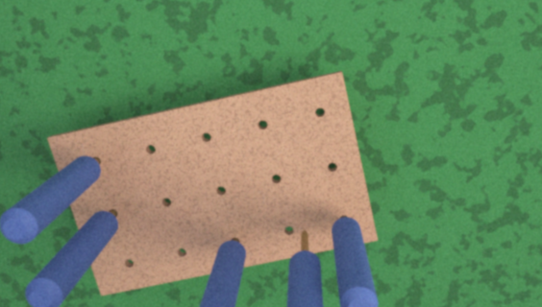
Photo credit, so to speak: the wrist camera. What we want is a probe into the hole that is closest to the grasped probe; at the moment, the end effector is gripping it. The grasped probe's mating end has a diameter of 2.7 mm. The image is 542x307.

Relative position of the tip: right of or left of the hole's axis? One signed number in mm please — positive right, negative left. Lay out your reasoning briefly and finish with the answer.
Tip at (304, 230), hole at (289, 230)
Gap along the axis ≈ 0.2 mm
Pushed straight in, it lands at (304, 230)
Its miss has a component of 15.4 px right
Scale that way ≈ 2.81 px/mm
Offset = 15.4 / 2.81 = 5.5 mm
Final answer: 5.5
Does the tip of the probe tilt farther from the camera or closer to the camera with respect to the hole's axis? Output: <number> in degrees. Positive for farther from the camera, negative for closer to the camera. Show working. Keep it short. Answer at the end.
Tip at (304, 230)
30 mm back along its center line: (304, 272)
If it were straight, that would be at (304, 272)
The difference has a component of 0.0 px closer to the camera
At about 3.0 px/mm, that's 0.0 / 3.0 = 0.0 mm
Its tail end leans asin(0.0 / 30) = 0° that way
Final answer: 0
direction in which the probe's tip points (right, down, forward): [0.02, -0.23, 0.97]
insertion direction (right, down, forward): [0.02, -0.23, 0.97]
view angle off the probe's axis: 25 degrees
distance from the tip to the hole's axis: 5.5 mm
